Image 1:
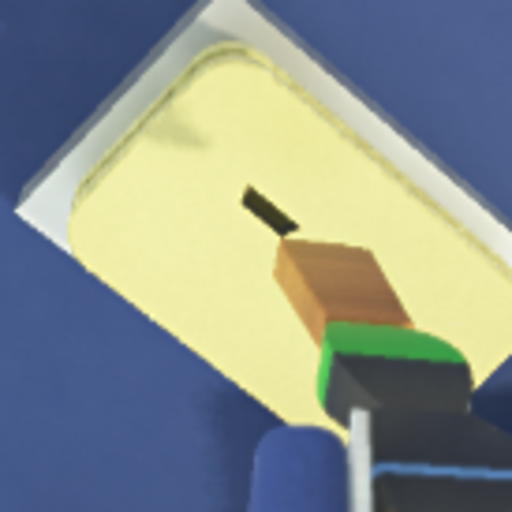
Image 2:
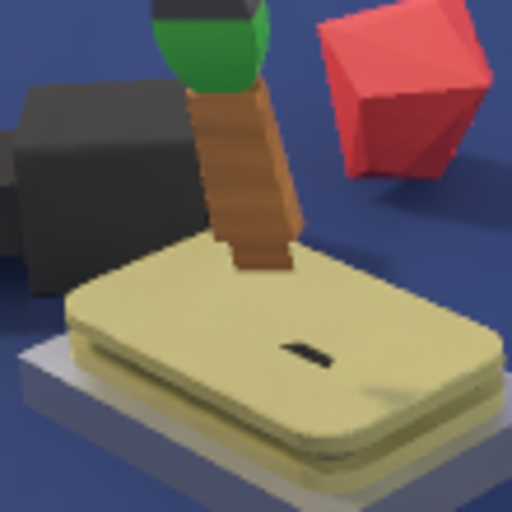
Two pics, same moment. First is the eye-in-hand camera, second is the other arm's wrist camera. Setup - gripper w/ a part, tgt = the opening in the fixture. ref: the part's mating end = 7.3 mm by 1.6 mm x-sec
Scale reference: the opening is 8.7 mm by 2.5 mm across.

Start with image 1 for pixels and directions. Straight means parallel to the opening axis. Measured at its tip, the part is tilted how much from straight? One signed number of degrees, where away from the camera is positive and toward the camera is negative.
+6.5°
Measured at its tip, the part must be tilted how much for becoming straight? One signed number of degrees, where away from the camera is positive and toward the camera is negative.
-6.5°
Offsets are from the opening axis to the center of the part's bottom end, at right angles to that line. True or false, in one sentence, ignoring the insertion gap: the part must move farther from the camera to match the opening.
True, it must move farther from the camera.
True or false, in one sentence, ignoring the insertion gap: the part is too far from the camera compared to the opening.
False, it is not too far from the camera.
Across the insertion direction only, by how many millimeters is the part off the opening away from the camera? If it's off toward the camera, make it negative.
-1 mm
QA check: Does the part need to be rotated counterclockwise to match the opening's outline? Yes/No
No
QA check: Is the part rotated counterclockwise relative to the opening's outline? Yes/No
Yes
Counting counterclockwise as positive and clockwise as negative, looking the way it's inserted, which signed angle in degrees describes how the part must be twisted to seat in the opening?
-32.4°
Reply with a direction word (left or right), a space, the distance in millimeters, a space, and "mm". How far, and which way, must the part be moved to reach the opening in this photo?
left 4 mm
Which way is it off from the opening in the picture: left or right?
Right
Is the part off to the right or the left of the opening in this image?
The right
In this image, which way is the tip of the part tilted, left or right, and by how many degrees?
Left, 7.0 degrees
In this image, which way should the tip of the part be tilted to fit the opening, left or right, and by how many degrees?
Right, 7.0 degrees
